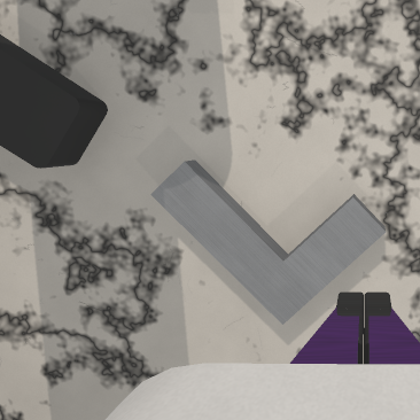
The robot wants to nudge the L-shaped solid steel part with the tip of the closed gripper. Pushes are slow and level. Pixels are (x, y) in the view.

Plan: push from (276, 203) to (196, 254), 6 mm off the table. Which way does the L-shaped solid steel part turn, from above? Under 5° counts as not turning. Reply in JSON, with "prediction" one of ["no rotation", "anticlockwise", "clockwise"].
{"prediction": "anticlockwise"}
